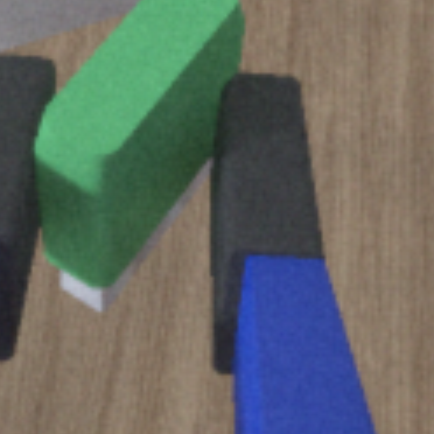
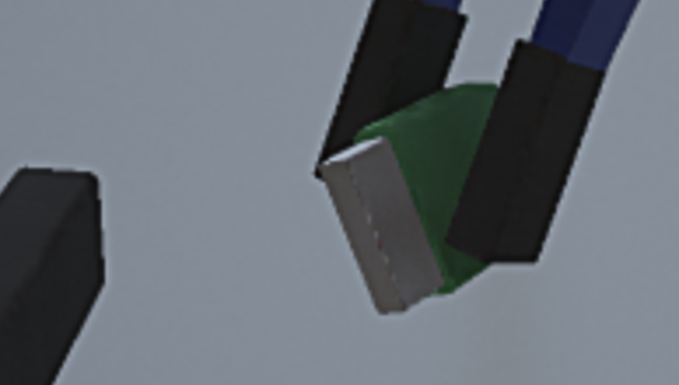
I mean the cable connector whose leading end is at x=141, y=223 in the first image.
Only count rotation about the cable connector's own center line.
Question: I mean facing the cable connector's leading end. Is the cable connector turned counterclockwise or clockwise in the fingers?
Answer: counterclockwise
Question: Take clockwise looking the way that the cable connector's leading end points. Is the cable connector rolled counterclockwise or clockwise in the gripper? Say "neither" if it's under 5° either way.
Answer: clockwise
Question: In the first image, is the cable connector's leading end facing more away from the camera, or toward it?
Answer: away
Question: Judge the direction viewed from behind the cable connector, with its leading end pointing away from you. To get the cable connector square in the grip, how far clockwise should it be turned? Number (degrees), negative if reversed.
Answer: -31
